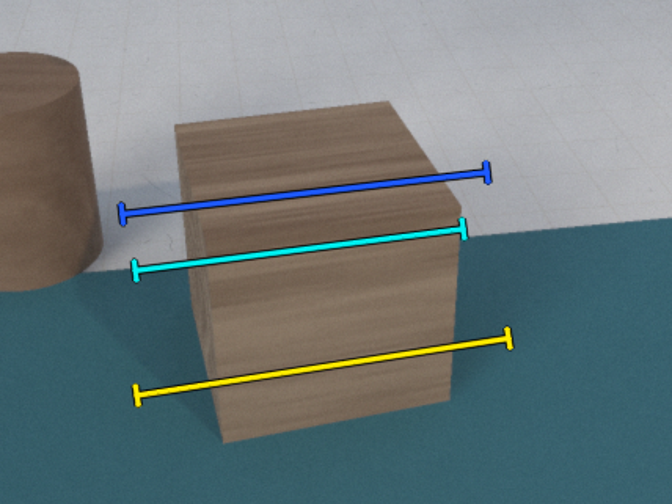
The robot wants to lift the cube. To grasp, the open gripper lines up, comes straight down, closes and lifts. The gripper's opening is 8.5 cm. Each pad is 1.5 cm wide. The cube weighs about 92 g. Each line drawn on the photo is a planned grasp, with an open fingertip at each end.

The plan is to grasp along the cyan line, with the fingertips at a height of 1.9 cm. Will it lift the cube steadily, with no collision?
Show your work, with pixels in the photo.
Open fingertips: (135, 270) and (463, 229)
Way in: clear.
The fingers overlap it by 3.4 cm from their tips.
Width at the pads: 5.3 cm
Once gripped, the pads press on it head-on.
Weight: about 92 g
Center of mass: (310, 261), 1.7 cm horizontally from the middle of where it's gripped
The pads can hold that.
Answer: Yes.
